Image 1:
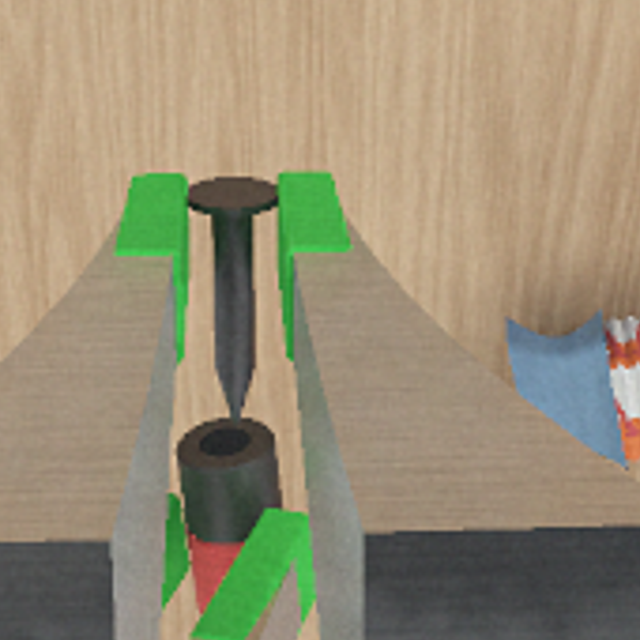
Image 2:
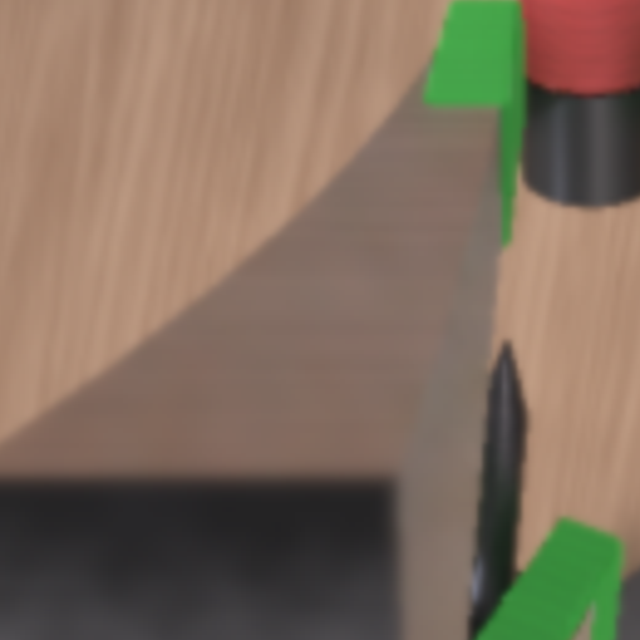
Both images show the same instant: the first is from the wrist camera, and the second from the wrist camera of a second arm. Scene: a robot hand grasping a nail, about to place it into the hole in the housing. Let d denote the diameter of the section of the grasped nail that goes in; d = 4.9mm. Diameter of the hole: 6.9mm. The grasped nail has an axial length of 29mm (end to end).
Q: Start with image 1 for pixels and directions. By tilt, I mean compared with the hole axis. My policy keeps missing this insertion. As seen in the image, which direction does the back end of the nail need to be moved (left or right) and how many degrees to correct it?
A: Left, 5 degrees
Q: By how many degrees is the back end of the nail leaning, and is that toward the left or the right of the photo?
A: 5°, toward the right.
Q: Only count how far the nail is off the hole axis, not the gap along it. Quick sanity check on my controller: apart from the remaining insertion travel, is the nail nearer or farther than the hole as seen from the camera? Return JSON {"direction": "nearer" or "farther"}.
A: {"direction": "nearer"}
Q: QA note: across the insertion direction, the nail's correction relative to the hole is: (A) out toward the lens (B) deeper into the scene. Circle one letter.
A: B
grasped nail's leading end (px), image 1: (236, 421)
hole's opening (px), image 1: (225, 441)
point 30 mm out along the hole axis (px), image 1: (198, 228)
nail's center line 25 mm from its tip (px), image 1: (232, 223)
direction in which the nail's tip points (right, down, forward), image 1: [0.01, 0.97, 0.24]
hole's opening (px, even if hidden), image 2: (592, 177)
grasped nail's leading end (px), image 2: (507, 342)
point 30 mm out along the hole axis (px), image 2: (594, 459)
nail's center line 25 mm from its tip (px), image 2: (489, 578)
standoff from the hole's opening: 10.3 mm
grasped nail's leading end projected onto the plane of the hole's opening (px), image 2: (504, 235)
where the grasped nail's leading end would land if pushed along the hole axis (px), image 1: (245, 498)
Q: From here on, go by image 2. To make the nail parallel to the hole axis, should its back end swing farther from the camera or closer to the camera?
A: closer
